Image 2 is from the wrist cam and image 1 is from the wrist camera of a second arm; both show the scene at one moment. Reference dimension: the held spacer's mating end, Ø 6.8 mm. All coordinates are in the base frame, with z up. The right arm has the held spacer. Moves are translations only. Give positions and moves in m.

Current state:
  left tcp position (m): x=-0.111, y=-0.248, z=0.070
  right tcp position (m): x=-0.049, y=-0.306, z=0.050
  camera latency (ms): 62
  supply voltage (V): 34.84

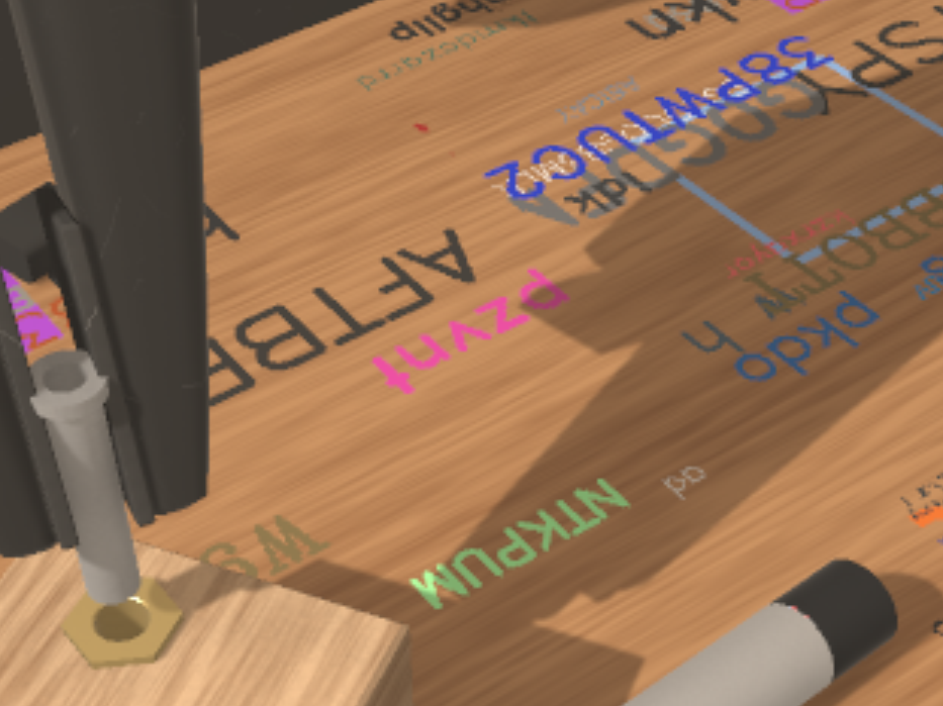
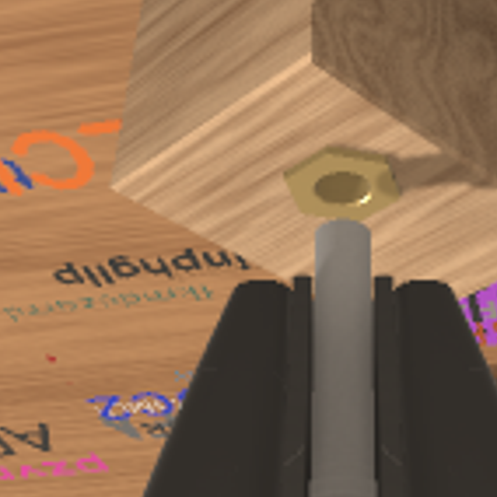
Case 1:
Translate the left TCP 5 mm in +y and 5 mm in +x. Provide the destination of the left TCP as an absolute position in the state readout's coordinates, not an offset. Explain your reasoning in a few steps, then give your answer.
Now at x=-0.111, y=-0.248, z=0.070
Move by x=0.005, y=0.005, z=0.000
x: -0.111 + 0.005 = -0.106
y: -0.248 + 0.005 = -0.243
z: 0.070 + 0.000 = 0.070
Answer: x=-0.106, y=-0.243, z=0.070
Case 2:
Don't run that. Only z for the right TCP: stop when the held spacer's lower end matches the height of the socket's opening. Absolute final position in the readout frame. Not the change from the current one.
x=-0.049, y=-0.306, z=0.043
